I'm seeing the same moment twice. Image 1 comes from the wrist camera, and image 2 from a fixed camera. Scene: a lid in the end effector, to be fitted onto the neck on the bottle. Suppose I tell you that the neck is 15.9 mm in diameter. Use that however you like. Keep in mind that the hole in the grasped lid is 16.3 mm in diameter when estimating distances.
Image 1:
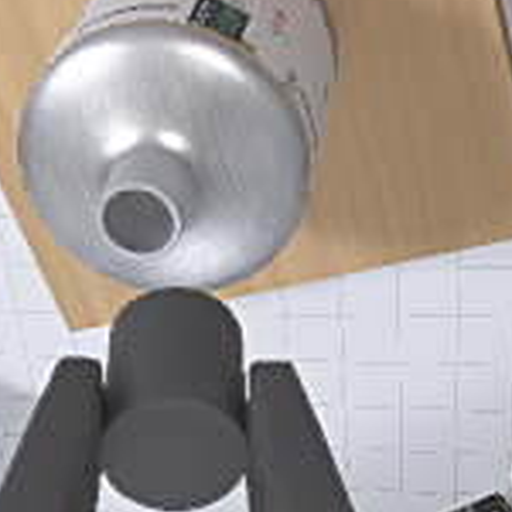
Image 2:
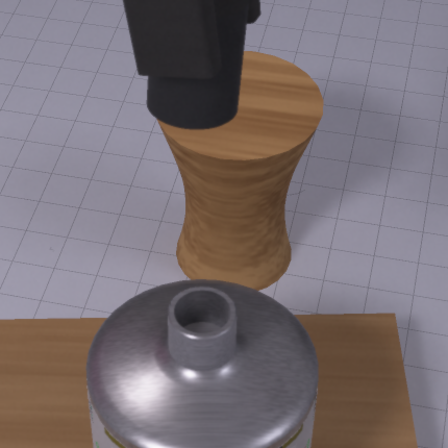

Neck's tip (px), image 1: (138, 221)
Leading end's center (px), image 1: (175, 342)
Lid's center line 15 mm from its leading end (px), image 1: (174, 407)
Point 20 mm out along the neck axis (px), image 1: (112, 281)
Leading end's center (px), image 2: (192, 106)
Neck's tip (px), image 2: (202, 311)
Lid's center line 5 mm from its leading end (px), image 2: (193, 85)
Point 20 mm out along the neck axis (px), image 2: (202, 251)
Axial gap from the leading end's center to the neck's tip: 46.0 mm
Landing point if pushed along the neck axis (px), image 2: (192, 255)
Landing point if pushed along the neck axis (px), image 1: (227, 189)
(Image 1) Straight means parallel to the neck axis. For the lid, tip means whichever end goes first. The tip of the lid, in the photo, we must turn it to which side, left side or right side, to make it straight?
right
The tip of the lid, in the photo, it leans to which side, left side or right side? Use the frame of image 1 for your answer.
left
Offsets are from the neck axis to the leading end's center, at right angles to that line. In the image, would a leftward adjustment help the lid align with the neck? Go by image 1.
Yes
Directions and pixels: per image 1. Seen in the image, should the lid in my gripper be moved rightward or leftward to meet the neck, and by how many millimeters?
Leftward, 12.5 mm
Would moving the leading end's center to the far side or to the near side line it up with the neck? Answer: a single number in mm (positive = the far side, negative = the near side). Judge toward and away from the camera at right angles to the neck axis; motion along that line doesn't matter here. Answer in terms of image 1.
12.5
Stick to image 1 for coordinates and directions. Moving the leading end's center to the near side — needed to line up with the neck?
No
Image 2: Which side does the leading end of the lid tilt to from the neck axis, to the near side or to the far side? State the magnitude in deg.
10° to the near side
